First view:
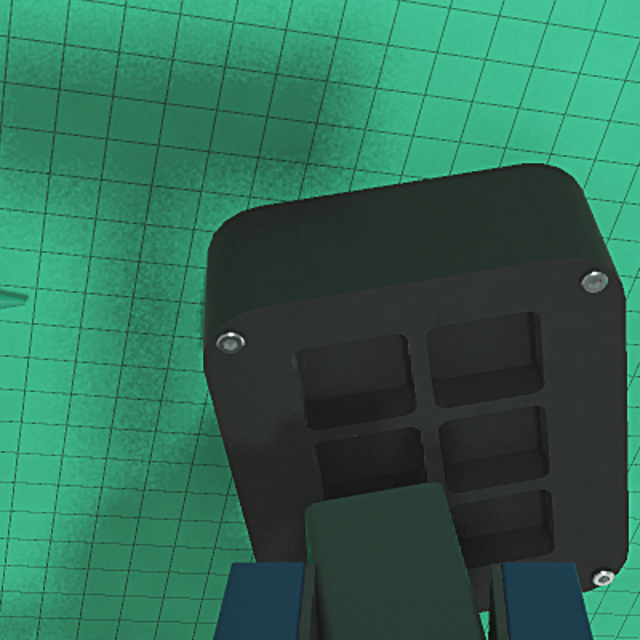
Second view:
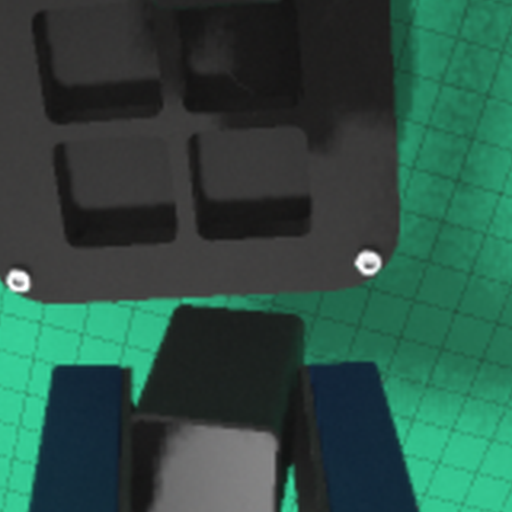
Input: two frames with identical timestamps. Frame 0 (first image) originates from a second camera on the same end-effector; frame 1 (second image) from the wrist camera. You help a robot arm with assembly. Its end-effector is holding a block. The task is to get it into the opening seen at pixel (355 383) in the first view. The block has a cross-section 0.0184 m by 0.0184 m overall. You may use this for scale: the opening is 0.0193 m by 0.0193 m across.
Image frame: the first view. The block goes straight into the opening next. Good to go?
No. Swing the block's rear end 5° left, pivoting on its tip. Roll it 6° counterclockwise, as seen from its rear end. Move the block 12 mm away from the camera. Then push it straight in.

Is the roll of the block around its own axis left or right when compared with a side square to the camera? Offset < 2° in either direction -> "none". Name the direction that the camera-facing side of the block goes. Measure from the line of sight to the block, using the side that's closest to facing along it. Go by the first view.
right

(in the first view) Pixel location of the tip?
(374, 536)

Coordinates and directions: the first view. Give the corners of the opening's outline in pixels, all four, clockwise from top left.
(289, 351), (406, 331), (418, 413), (307, 432)

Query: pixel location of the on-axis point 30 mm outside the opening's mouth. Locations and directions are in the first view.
(373, 540)

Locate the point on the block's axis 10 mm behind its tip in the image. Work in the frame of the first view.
(389, 603)

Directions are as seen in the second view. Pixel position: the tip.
(238, 364)

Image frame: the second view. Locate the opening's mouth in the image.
(250, 184)

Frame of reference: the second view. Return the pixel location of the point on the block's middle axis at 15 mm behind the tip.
(221, 423)

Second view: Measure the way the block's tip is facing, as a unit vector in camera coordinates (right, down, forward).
[0.20, -0.50, 0.84]

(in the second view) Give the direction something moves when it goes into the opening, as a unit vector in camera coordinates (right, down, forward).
[0.11, -0.50, 0.86]

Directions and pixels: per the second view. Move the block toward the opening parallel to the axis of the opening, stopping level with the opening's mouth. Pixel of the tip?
(251, 249)

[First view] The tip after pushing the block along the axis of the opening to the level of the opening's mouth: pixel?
(351, 332)

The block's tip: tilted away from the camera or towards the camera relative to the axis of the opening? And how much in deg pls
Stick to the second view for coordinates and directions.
1° towards
